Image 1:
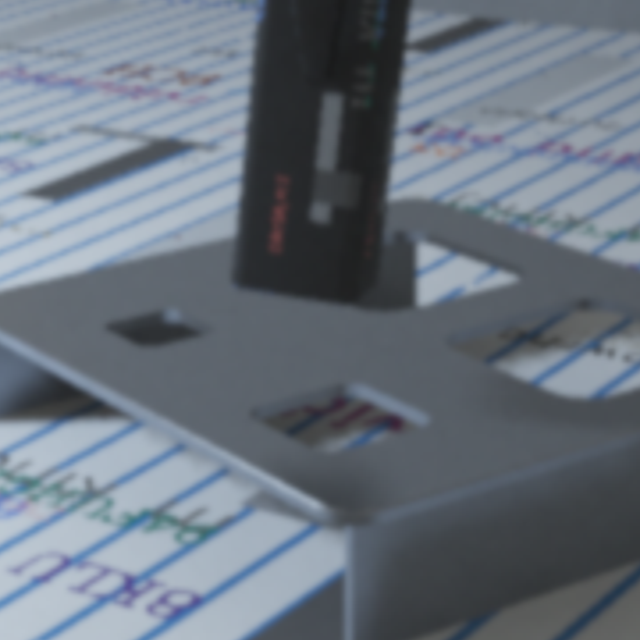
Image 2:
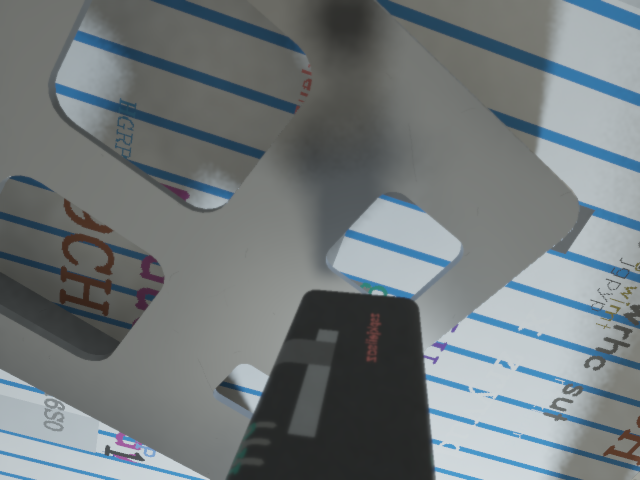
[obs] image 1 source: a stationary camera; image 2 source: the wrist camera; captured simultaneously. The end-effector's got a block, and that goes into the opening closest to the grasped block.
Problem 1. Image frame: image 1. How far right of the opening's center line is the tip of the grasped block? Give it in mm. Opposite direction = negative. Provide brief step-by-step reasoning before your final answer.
Tip at (305, 284), opening at (339, 416)
Gap along the axis ≈ 29.5 mm
Pushed straight in, it lands at (305, 395)
Its miss has a component of 33.2 px left
Scale that way ≈ 3.97 px/mm
Offset = 33.2 / 3.97 = 8.4 mm
Final answer: -8.4

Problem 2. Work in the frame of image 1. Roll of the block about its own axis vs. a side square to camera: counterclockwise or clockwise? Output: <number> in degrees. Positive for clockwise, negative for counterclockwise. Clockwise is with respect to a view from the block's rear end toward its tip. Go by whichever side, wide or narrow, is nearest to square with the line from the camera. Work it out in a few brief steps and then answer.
Across its tip, its midline runs from (246, 275) to (364, 293)
Square to the camera, that would run from (244, 278) to (366, 290)
So it's rolled about 13° clockwise
Final answer: 13

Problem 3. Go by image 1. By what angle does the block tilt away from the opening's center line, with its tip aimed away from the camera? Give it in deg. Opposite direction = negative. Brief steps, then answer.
If it were straight, the block would be seen about 72° from end-on
It's seen about 77° from end-on
Its rear end leans 77 - 72 = 5° away from the camera, so its tip points towards the camera
Final answer: -5

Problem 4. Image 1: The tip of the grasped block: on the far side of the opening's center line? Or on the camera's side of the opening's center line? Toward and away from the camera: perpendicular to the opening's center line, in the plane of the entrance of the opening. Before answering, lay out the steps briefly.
Image 1: tip at (305, 284), opening at (339, 416)
Image 2: tip at (357, 342), opening at (393, 256)
Let g be the gap along the axis, d the offset away from image 1's camera, and s the offset to the right in image 1
s ≈ -8.4 mm
In image 1 it looks 32.9 mm out along the axis: 0.93 g + 0.37 d = 32.9
In image 2 it looks -14.8 mm across the axis (right is positive): -1.0 d + 0.01 s = -14.8
Solving: g = 29.5 mm, d = 14.7 mm
Final answer: Far side

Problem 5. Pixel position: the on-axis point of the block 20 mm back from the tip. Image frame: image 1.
(313, 205)

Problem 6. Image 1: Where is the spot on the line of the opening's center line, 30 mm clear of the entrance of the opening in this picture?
(339, 301)

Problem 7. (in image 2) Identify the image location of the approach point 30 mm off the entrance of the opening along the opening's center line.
(405, 309)

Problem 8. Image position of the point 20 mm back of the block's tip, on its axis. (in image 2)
(350, 391)

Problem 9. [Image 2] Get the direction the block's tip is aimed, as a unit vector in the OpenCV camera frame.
[0.17, -0.36, 0.92]

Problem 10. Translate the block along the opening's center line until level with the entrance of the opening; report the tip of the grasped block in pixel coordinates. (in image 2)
(355, 285)

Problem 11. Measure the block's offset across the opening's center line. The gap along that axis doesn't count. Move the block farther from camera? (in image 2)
No

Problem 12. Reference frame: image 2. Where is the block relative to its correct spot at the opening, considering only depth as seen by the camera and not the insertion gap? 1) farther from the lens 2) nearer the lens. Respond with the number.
1
